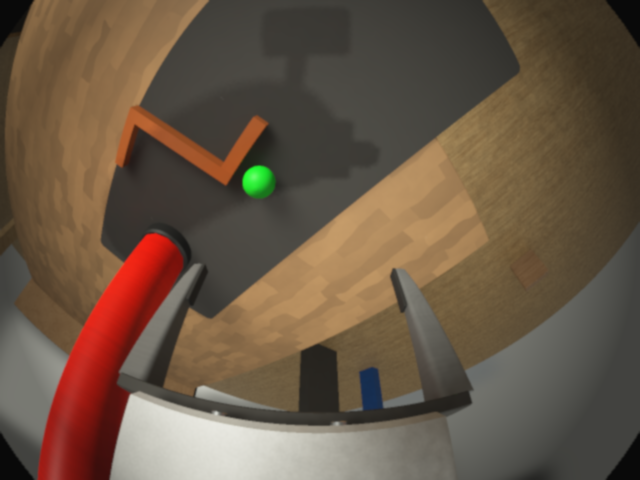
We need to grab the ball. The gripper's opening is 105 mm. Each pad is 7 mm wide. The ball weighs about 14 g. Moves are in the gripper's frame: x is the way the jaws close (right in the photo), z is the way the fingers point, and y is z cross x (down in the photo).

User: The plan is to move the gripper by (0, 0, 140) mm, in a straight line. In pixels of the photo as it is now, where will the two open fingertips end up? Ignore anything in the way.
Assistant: (257, 176) and (356, 177)

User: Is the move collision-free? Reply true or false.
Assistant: false
